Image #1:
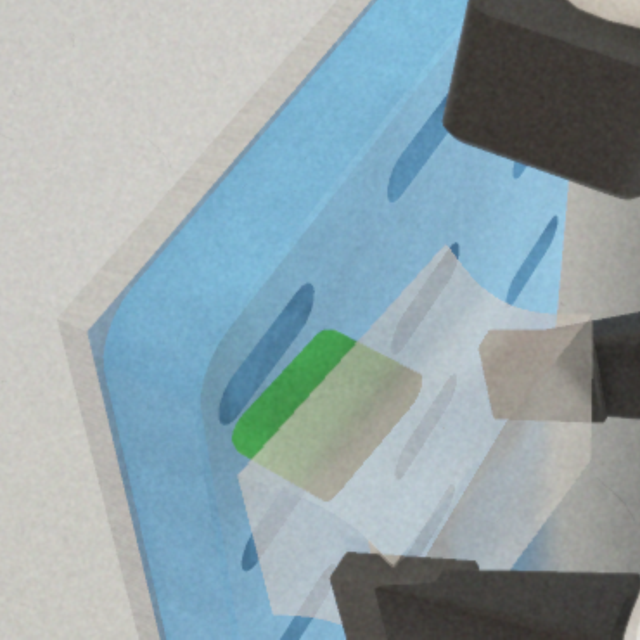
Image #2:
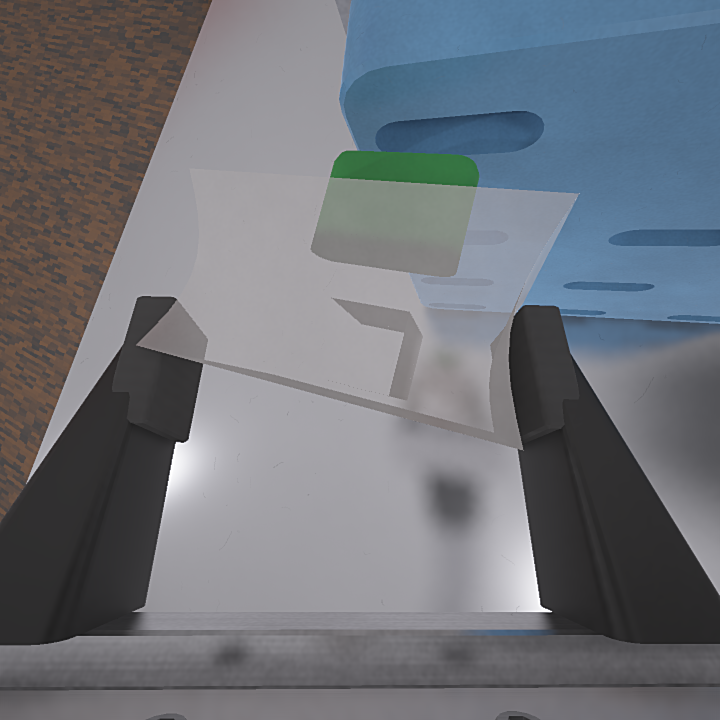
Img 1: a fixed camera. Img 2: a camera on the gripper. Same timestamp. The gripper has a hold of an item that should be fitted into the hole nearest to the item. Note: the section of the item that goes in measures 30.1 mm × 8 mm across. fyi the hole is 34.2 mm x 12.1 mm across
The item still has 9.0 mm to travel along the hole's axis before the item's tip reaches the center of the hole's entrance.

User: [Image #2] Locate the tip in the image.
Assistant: (404, 165)
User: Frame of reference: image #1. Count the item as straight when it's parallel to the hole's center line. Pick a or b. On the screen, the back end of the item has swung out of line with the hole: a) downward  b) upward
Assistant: a
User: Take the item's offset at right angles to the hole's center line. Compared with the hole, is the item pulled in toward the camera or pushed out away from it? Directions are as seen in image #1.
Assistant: Pulled in
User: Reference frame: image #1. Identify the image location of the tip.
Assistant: (282, 386)
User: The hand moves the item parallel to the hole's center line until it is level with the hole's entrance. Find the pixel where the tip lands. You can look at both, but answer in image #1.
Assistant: (240, 368)
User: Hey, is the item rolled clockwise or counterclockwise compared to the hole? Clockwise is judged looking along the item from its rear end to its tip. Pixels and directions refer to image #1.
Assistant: Counterclockwise
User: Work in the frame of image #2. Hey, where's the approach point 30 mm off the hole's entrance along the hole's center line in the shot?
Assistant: (440, 277)
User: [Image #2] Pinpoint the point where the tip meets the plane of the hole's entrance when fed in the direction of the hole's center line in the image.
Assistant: (409, 122)
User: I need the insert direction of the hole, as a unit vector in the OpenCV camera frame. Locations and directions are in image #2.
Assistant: [0.11, -0.99, 0.06]
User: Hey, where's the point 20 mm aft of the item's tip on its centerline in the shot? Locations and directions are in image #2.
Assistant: (380, 259)
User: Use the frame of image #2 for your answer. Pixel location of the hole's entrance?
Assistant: (454, 137)
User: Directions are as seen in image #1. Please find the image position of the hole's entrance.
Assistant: (268, 352)
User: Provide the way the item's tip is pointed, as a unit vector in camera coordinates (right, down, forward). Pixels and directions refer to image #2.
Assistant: [0.25, -0.97, 0.07]
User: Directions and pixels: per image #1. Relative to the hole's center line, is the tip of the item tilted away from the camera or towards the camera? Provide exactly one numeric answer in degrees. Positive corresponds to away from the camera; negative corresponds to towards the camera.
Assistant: +7
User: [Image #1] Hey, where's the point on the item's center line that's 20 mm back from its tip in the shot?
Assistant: (371, 435)
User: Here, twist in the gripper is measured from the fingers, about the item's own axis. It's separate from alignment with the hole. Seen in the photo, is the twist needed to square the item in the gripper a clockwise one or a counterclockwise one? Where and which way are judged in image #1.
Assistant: It's a clockwise twist.
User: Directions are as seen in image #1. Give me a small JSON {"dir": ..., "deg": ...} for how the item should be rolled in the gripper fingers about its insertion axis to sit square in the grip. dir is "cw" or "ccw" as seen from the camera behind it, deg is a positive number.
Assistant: {"dir": "cw", "deg": 18}
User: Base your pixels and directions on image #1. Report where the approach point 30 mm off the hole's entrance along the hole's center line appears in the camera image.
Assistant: (408, 412)
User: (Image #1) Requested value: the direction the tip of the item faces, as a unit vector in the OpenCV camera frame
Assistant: [-0.83, -0.38, 0.40]
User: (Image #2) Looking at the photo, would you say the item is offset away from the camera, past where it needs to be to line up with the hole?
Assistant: No
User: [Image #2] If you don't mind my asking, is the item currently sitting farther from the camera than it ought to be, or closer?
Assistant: closer
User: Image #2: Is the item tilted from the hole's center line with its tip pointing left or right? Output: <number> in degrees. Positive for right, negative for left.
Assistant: +8
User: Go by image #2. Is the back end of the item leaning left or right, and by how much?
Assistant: Left, 8°
